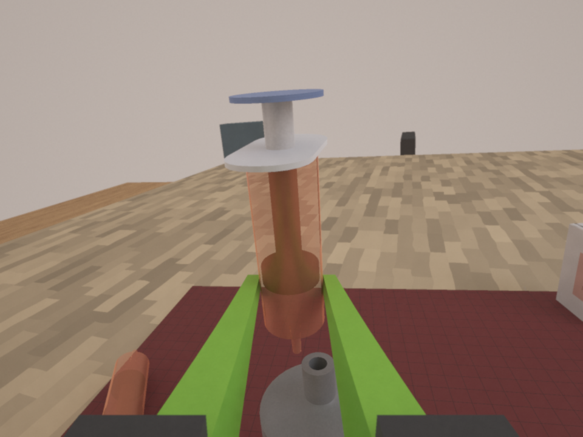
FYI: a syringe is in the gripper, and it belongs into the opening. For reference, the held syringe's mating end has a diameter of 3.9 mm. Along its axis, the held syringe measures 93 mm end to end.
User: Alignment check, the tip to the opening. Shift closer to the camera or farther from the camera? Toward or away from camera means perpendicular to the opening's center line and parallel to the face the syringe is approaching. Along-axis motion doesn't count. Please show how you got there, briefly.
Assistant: Tip at (296, 350), opening at (317, 363)
Gap along the axis ≈ 3.1 mm
Pushed straight in, it lands at (297, 357)
Its miss has a component of 7.2 px farther from the camera
Scale that way ≈ 1.85 px/mm
Offset = 7.2 / 1.85 = 3.9 mm
Final answer: closer
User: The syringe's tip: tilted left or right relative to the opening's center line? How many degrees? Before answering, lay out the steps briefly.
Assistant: Tip at (296, 350)
50 mm back along its center line: (287, 232)
If it were straight, that would be at (285, 227)
The difference has a component of 1.5 px right
At about 3.02 px/mm, that's 1.5 / 3.02 = 0.5 mm
Its upper end leans asin(0.5 / 50) = 1° that way, so its tip points left
Final answer: 1 degree left
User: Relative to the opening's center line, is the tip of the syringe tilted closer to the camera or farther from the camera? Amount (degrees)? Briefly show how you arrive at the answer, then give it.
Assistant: If it were straight, the syringe would be seen about 51° from end-on
It's seen about 46° from end-on
Its upper end leans 51 - 46 = 5° closer to the camera, so its tip points farther from the camera
Final answer: 5 degrees farther
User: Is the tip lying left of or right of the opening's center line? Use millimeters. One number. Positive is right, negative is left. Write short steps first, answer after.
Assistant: Tip at (296, 350), opening at (317, 363)
Gap along the axis ≈ 3.1 mm
Pushed straight in, it lands at (297, 357)
Its miss has a component of 19.8 px left
Scale that way ≈ 2.64 px/mm
Offset = 19.8 / 2.64 = 7.5 mm
Final answer: -7.5
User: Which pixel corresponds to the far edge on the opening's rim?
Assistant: (317, 357)
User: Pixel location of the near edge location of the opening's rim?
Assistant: (318, 370)
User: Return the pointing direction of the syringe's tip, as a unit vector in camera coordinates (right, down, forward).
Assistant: [0.07, 0.92, 0.39]
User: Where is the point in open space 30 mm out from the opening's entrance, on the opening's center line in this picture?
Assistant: (313, 292)
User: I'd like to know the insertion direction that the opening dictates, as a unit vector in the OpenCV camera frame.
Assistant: [0.08, 0.95, 0.31]
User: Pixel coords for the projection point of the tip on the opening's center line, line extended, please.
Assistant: (317, 356)
